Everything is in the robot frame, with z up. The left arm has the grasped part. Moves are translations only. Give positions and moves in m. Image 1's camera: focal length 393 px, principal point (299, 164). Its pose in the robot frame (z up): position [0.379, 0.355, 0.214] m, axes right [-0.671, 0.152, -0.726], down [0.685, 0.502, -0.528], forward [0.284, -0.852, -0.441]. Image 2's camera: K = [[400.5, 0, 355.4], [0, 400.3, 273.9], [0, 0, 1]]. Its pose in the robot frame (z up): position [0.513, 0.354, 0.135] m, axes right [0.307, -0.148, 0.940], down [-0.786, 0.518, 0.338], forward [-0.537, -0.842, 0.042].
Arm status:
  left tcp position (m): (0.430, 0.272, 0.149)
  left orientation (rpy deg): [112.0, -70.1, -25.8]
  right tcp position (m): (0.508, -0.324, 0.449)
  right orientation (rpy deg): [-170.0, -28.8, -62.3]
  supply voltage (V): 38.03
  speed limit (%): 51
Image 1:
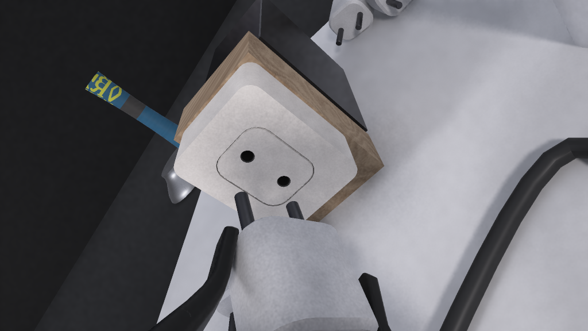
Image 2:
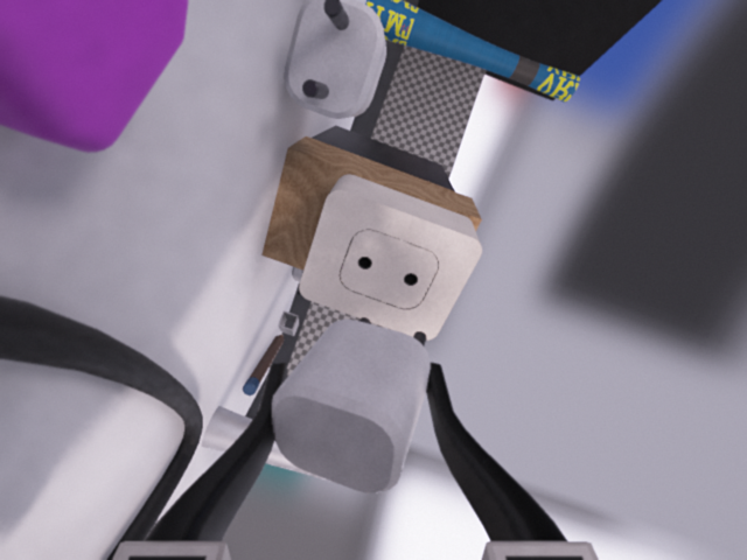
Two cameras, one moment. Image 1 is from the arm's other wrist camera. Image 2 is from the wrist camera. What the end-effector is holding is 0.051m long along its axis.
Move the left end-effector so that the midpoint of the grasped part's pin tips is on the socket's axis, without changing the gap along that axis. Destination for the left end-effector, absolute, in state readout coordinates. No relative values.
(0.435, 0.272, 0.144)
